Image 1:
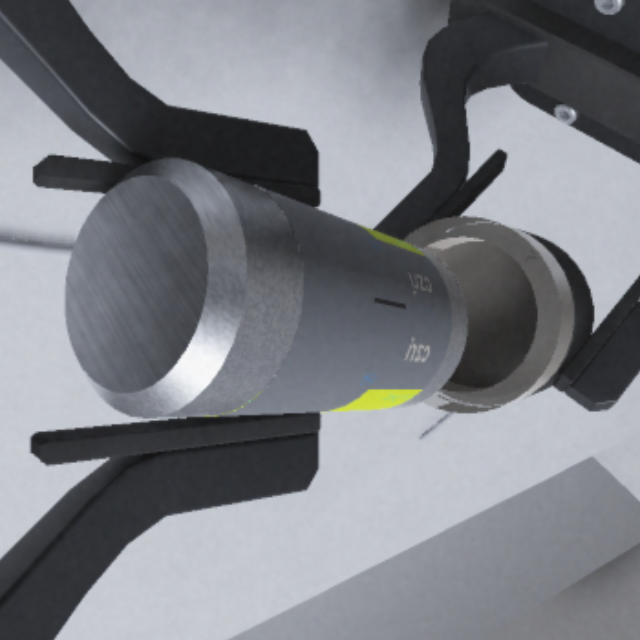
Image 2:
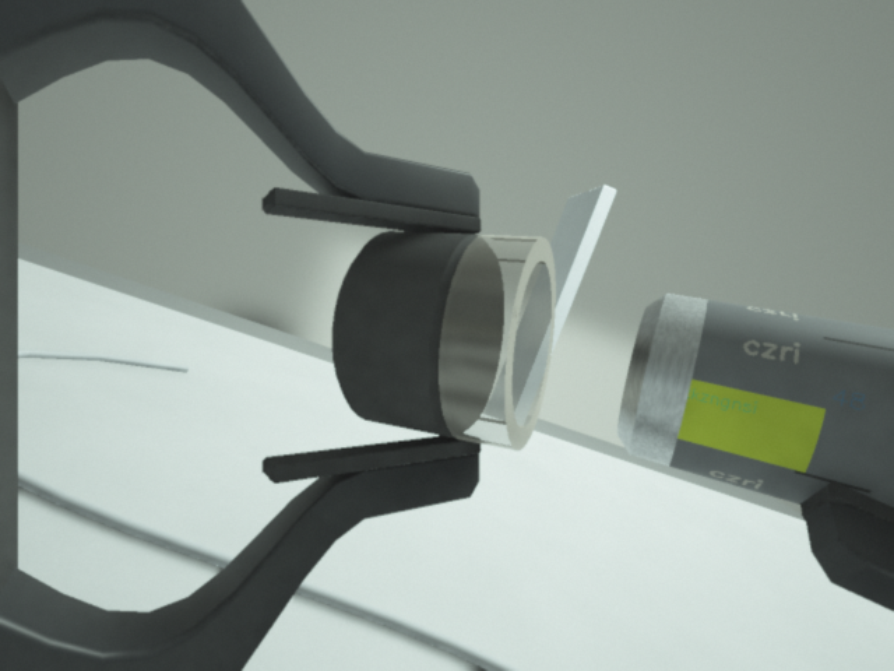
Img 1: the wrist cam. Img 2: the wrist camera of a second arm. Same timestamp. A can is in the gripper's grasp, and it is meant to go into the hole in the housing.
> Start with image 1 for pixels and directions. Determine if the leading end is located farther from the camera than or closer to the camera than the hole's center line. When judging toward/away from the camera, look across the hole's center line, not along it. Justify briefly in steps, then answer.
Image 1: leading end at (396, 326), hole at (457, 314)
Image 2: leading end at (633, 370), hole at (534, 344)
Let g be the gap along the axis, d the offset away from image 1's camera, and s the offset downward in image 1
s ≈ 1.4 mm
In image 1 it looks 8.0 mm out along the axis: 0.36 g + 0.93 d - 0.02 s = 8.0
In image 2 it looks 13.4 mm out along the axis: 0.98 g + 0.13 d + 0.15 s = 13.4
Solving: g = 13.0 mm, d = 3.6 mm
Answer: farther

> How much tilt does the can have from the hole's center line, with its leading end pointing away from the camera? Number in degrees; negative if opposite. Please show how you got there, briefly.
Leading end at (396, 326)
30 mm back along its center line: (250, 302)
If it were straight, that would be at (259, 333)
The difference has a component of 9.6 px farther from the camera
At about 8.05 px/mm, that's 9.6 / 8.05 = 1.2 mm
Its tail end leans asin(1.2 / 30) = 2° that way, so its leading end points closer to the camera
Answer: -2

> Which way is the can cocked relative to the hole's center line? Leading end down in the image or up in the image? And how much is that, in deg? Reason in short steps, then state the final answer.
Leading end at (396, 326)
30 mm back along its center line: (250, 302)
If it were straight, that would be at (259, 333)
The difference has a component of 31.1 px up in the image
At about 10.21 px/mm, that's 31.1 / 10.21 = 3.0 mm
Its tail end leans asin(3.0 / 30) = 6° that way, so its leading end points down in the image
Answer: down, 6°

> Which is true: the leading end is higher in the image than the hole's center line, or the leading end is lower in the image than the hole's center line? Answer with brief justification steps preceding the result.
Leading end at (396, 326), hole at (457, 314)
Gap along the axis ≈ 12.9 mm
Pushed straight in, it lands at (434, 324)
Its miss has a component of 9.1 px down in the image
Scale that way ≈ 6.73 px/mm
Offset = 9.1 / 6.73 = 1.4 mm
Answer: lower
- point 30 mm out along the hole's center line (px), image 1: (357, 316)
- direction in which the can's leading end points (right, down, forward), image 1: [0.60, 0.12, 0.79]
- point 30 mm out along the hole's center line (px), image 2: (790, 375)
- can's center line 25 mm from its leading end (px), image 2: (860, 422)
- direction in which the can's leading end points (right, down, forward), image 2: [-0.89, -0.21, 0.41]
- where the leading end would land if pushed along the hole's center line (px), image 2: (537, 358)

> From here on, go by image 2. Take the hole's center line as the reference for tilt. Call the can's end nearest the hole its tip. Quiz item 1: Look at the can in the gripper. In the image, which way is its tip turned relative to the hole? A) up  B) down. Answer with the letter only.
A
